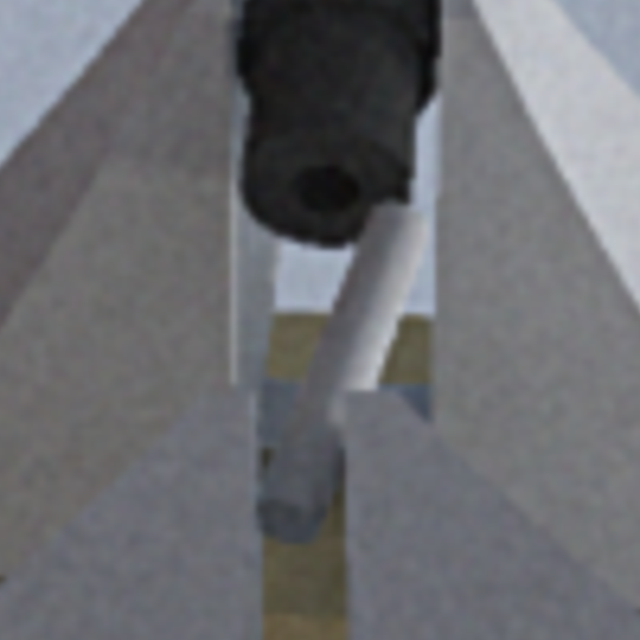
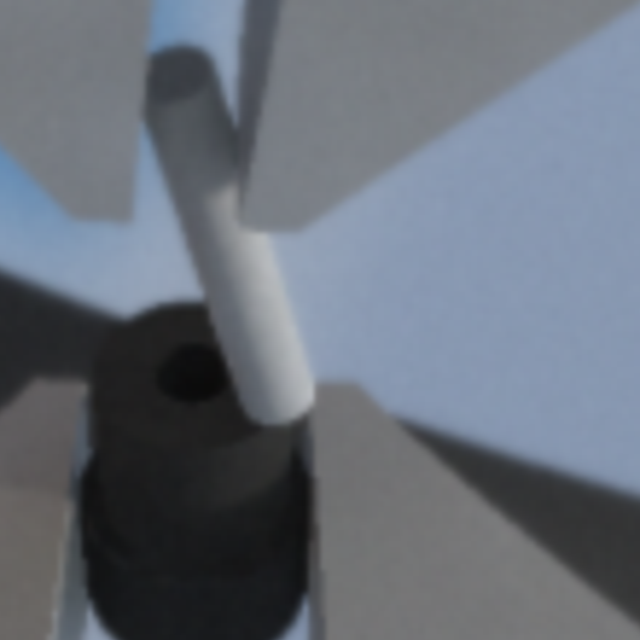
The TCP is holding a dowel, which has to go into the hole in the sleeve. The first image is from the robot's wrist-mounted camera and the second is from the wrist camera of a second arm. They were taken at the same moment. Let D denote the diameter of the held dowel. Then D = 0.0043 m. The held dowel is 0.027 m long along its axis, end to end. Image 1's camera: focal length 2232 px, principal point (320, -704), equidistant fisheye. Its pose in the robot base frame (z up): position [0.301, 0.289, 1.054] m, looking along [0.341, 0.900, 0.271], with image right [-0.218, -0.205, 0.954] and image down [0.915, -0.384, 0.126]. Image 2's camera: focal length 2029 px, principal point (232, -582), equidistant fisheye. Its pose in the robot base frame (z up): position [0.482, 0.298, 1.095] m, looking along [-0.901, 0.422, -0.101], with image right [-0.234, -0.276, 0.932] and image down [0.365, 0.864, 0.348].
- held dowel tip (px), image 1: (399, 224)
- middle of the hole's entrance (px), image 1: (325, 189)
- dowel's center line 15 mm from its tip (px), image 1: (338, 383)
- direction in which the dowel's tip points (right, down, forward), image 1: [0.28, -0.36, 0.89]
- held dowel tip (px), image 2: (277, 395)
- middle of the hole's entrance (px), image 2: (192, 372)
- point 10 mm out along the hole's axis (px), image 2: (189, 264)
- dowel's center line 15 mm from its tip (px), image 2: (223, 228)
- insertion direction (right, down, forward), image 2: [0.00, 0.91, 0.42]
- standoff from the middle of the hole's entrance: 0.8 mm
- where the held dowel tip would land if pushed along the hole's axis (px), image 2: (277, 403)
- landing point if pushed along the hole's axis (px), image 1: (399, 216)
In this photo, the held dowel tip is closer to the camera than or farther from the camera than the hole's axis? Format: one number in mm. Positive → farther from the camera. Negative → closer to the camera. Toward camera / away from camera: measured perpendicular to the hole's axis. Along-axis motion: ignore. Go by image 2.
-2.4
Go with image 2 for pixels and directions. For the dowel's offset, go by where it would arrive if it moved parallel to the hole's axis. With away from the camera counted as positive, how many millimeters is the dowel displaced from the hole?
-2.4 mm
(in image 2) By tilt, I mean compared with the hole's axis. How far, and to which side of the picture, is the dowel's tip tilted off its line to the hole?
12° to the right
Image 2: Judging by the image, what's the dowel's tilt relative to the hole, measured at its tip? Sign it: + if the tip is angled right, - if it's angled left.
12°
